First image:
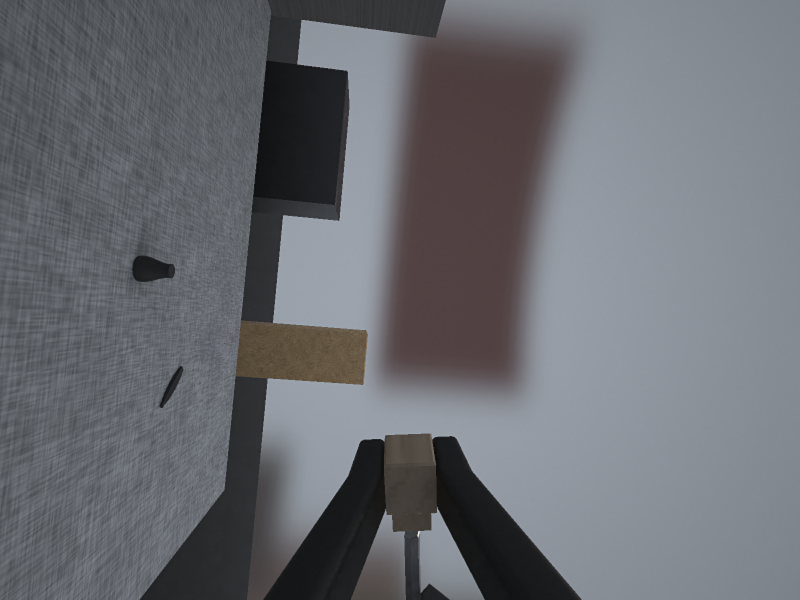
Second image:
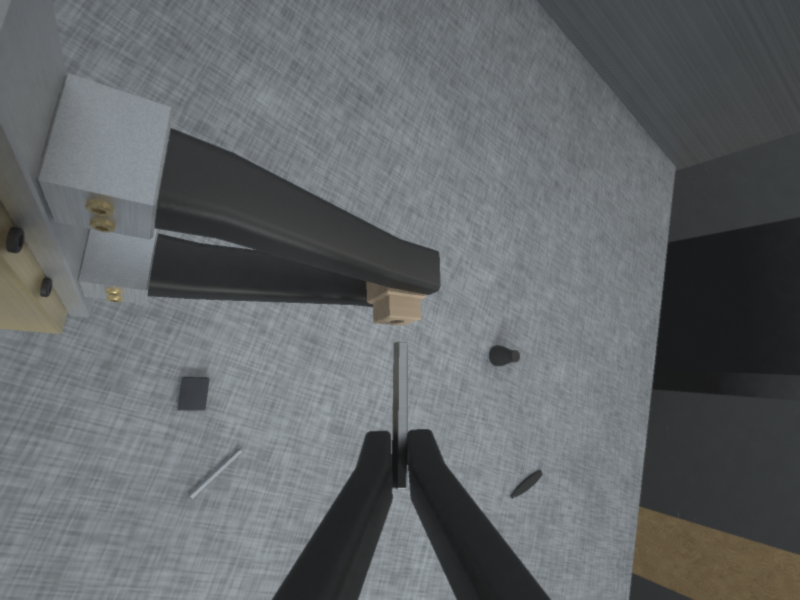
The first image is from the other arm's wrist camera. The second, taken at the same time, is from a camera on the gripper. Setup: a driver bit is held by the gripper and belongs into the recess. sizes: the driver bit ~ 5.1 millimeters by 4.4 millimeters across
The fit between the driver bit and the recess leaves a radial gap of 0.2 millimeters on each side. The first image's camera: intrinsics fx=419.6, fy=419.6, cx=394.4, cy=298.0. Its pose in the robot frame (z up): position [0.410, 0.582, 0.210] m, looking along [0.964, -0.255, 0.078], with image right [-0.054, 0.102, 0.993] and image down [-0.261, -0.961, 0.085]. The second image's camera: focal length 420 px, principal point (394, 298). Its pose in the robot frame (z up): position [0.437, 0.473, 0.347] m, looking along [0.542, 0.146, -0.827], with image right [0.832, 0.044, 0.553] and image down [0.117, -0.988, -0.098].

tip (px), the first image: (411, 532)
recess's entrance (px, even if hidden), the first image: (411, 516)
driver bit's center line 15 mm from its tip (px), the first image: (412, 572)
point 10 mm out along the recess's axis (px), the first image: (412, 543)
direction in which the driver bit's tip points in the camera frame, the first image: [-0.03, -0.98, -0.22]
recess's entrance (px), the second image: (397, 321)
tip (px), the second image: (400, 342)
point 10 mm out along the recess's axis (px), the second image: (398, 351)
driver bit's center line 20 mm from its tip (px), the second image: (400, 404)
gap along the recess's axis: 7.1 mm
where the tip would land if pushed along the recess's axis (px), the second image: (400, 321)
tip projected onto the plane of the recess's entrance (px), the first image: (411, 513)

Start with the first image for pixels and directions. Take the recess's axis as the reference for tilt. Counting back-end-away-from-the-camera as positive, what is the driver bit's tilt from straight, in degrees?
-3 degrees

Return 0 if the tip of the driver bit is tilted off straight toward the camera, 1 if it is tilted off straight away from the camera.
1

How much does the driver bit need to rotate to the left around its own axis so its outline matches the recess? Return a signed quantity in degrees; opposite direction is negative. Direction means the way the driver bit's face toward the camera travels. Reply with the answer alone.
-12

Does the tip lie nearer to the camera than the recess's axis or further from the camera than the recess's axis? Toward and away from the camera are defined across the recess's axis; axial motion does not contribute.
further

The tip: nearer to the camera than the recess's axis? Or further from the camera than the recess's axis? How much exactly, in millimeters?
1.2 mm further

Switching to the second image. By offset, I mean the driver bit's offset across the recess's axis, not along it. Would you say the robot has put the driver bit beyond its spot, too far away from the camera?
Yes
